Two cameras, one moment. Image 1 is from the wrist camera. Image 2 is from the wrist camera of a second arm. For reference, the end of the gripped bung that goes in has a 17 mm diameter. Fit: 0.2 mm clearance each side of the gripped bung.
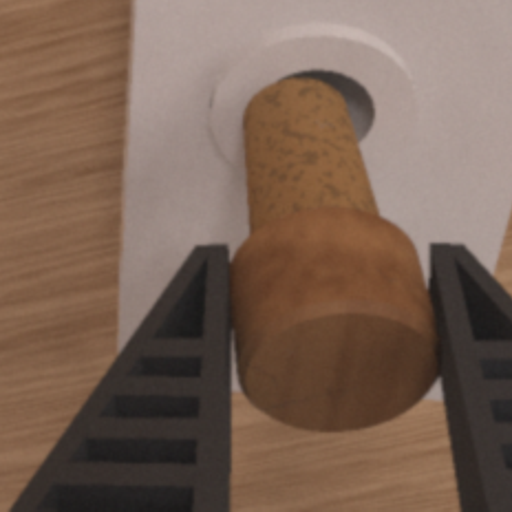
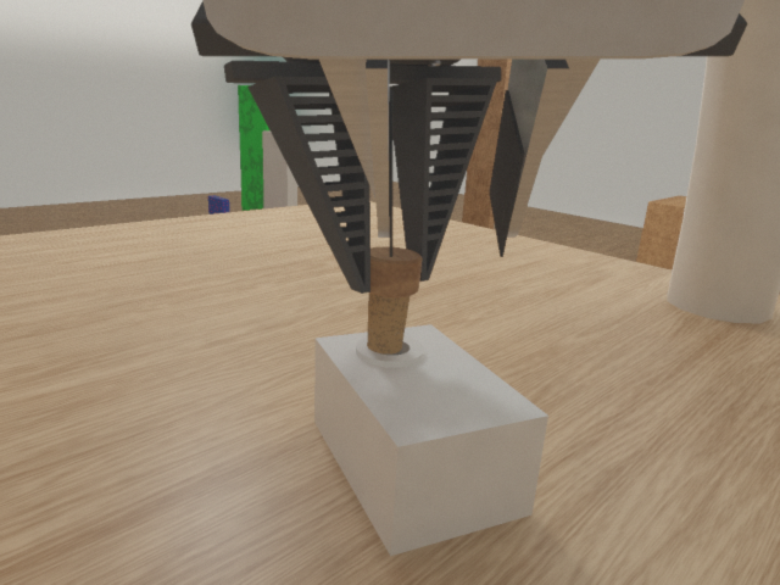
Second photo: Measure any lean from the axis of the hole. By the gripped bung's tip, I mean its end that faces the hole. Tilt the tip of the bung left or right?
Right
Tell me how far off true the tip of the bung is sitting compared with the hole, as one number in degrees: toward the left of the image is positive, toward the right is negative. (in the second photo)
2°
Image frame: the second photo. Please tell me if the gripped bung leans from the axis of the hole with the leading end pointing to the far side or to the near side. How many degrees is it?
0 degrees
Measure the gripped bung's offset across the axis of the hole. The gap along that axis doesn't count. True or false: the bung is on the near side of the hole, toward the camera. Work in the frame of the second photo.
True
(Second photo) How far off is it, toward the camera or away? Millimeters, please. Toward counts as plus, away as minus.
+1 mm
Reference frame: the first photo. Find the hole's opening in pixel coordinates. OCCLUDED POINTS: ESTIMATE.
(314,116)
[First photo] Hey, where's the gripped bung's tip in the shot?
(295,117)
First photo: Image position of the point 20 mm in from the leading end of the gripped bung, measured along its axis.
(315,228)
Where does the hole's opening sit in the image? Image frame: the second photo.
(390,346)
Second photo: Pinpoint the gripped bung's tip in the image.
(384,346)
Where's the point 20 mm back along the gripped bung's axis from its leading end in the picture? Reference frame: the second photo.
(388,302)
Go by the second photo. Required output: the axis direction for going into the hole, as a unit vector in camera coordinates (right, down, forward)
[-0.06, 0.94, 0.33]
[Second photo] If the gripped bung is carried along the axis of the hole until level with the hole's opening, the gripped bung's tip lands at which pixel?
(384,347)
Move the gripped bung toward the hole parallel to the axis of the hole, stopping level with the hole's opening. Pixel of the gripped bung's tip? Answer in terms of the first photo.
(294,115)
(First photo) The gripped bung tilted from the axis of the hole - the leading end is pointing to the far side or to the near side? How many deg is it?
1 degree to the near side
